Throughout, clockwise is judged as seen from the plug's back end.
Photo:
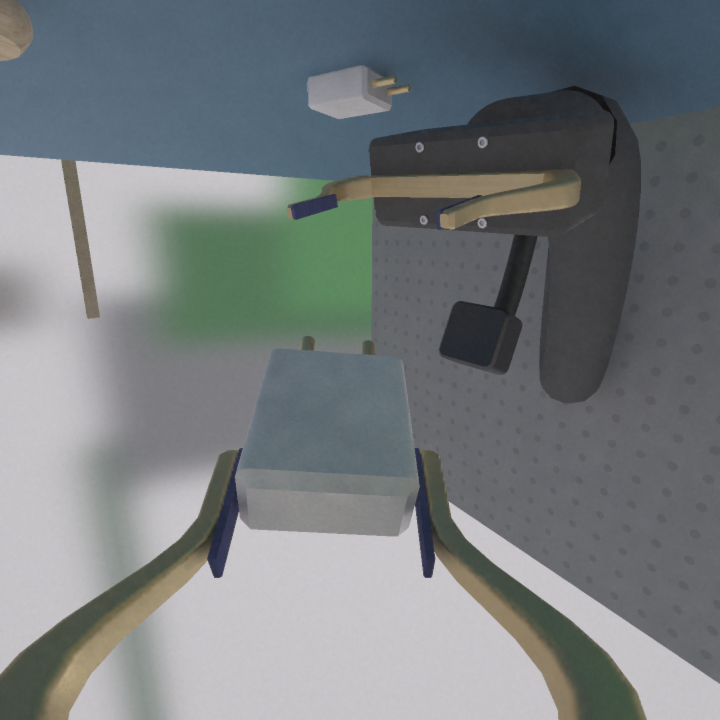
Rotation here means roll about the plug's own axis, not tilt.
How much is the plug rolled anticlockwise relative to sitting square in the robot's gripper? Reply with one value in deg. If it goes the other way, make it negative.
-5.0

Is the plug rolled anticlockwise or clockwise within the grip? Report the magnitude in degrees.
Clockwise, 5.0°
